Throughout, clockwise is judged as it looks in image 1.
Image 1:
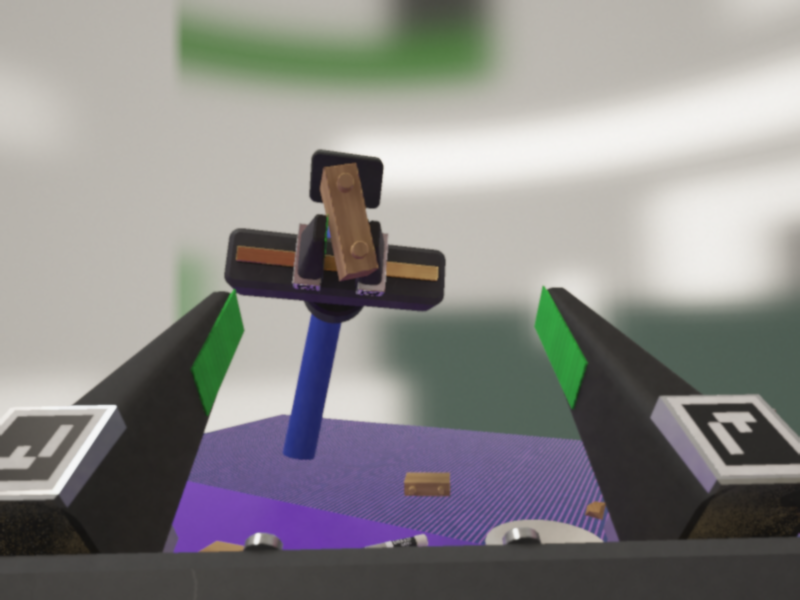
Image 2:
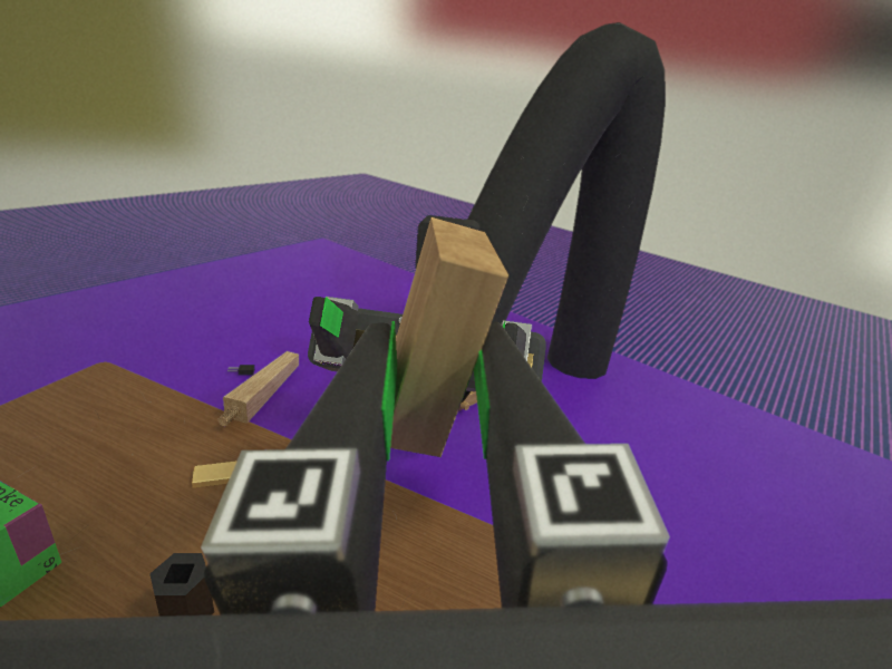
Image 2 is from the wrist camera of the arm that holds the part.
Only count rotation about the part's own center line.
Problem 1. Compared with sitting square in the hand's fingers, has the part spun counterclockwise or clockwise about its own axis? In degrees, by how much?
17.1° counterclockwise
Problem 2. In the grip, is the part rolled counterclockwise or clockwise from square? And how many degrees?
17.1° counterclockwise
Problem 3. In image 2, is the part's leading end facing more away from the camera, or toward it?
away
